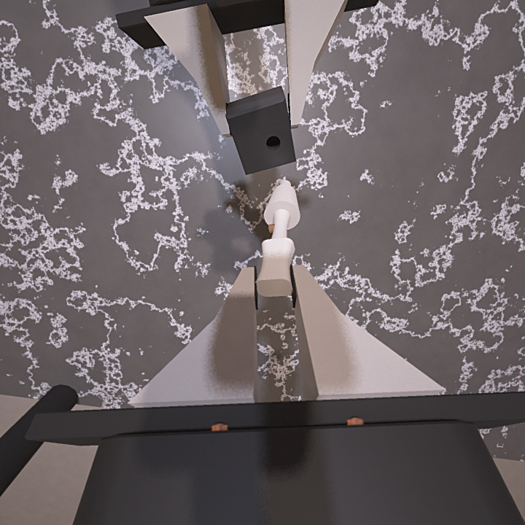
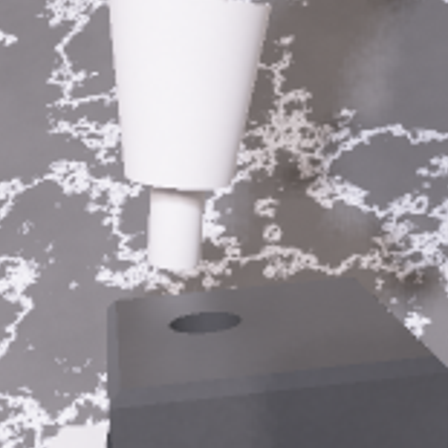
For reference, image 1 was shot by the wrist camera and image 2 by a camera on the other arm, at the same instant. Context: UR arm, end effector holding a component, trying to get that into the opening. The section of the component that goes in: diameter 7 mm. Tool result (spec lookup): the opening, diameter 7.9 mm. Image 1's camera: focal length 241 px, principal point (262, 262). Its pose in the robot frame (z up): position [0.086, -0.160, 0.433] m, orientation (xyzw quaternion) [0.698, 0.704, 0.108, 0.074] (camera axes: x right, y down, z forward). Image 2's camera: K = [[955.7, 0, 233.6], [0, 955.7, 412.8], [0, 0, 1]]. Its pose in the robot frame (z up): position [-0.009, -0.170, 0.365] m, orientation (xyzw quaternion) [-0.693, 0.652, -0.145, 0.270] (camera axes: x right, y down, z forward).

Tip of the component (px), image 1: (285, 185)
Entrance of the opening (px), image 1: (273, 143)
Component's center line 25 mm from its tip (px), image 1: (282, 208)
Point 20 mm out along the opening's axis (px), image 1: (275, 160)
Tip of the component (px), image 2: (173, 263)
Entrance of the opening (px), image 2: (205, 322)
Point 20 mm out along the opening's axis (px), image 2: (189, 130)
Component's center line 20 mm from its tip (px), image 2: (183, 106)
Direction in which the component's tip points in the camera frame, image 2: [-0.08, 0.91, 0.40]
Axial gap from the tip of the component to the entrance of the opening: 0.07 cm
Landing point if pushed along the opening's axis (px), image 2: (174, 268)
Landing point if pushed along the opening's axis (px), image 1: (285, 184)
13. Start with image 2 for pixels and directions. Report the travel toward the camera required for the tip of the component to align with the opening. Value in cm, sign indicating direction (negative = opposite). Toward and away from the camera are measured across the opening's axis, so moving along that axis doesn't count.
+2.64
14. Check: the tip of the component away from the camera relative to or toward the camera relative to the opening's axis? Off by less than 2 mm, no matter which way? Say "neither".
Away
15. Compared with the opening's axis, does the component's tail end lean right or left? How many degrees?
9° right
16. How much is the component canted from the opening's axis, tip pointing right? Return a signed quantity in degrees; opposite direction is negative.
-9
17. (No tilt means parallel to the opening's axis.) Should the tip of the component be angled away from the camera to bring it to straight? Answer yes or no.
no
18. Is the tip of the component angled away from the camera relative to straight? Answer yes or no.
yes
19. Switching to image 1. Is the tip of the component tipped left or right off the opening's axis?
Right
